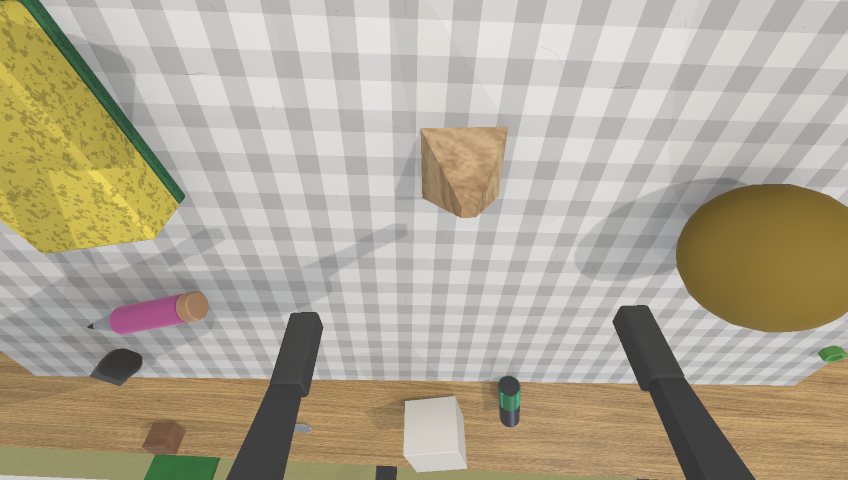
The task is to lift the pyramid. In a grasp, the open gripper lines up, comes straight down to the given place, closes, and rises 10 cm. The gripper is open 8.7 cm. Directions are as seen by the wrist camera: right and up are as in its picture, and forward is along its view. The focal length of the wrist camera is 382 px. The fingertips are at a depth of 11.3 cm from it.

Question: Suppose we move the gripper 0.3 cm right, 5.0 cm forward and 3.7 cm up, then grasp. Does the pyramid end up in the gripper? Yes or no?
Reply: Yes

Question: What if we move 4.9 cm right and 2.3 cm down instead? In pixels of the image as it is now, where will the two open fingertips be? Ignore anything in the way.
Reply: [485, 395] and [781, 391]

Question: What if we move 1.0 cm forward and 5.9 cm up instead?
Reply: [329, 130] and [598, 122]
